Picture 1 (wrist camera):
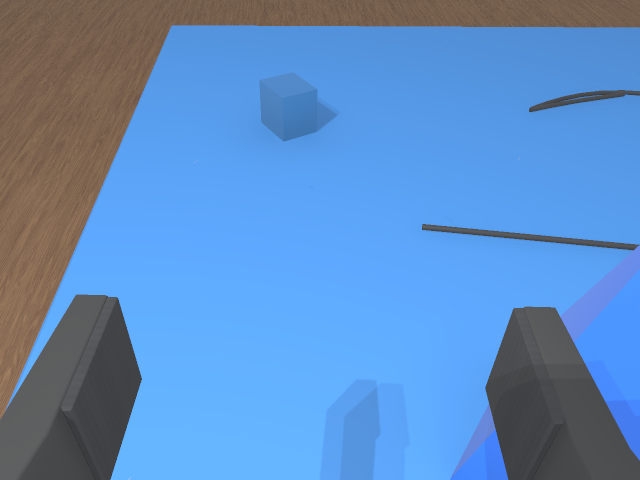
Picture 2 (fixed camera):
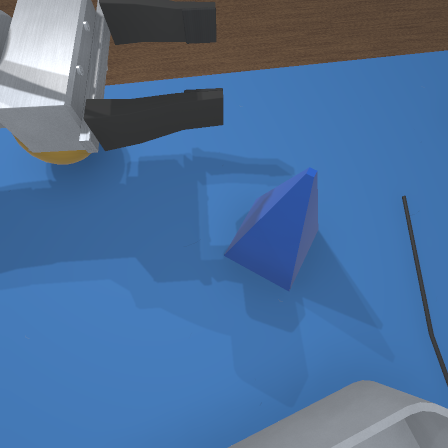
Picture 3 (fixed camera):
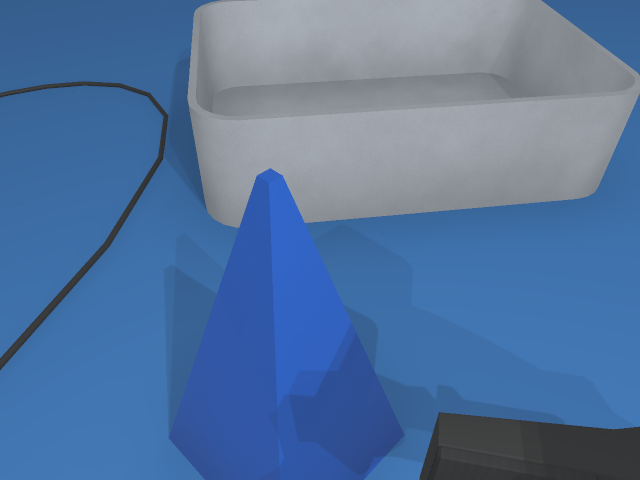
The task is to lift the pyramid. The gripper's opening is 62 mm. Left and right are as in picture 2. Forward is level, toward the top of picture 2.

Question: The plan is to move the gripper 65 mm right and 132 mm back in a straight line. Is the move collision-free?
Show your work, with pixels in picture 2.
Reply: Path of the gripper's tip: (219, 62) to (367, 285)
Height above the table: 100 mm to 100 mm
After 116 mm, a finger hits the pyramid at (292, 178).
Answer: No.
